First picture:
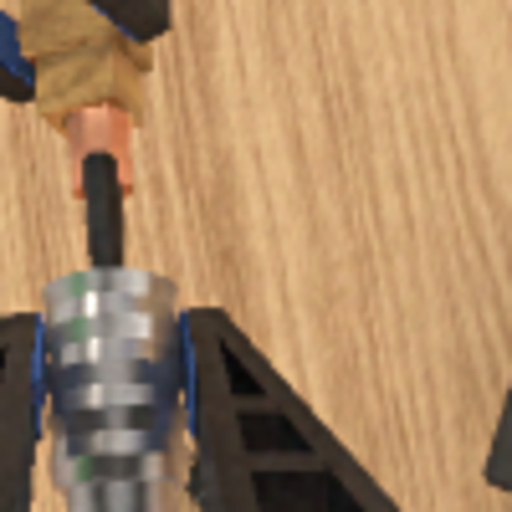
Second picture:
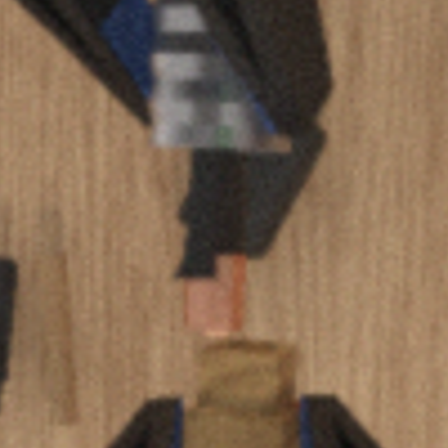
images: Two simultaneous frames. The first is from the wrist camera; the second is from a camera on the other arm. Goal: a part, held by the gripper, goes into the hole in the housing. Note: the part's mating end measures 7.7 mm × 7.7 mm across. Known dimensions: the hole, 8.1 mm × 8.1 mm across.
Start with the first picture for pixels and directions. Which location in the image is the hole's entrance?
(91, 120)
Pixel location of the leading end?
(98, 118)
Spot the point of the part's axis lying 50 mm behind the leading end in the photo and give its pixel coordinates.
(121, 504)
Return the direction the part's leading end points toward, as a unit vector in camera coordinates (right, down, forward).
[-0.04, -0.96, 0.26]
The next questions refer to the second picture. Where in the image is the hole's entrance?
(250, 346)
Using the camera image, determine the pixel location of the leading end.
(212, 329)
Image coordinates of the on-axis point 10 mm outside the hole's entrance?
(254, 275)
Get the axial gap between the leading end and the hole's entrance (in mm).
3.0 mm
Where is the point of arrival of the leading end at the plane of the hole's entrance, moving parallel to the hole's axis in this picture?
(211, 350)
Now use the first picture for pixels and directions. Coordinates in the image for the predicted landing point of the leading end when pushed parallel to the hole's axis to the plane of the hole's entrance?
(97, 97)
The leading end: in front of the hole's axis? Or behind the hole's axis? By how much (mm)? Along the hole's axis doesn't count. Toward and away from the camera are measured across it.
in front, 7.4 mm
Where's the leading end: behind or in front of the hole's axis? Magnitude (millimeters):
in front, 7.4 mm
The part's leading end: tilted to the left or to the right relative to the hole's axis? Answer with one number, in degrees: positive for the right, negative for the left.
0.0
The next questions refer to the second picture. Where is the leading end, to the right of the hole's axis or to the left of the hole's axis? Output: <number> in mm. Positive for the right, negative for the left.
-5.3
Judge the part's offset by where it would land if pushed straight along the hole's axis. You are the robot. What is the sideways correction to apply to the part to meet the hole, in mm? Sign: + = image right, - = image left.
+5.3 mm
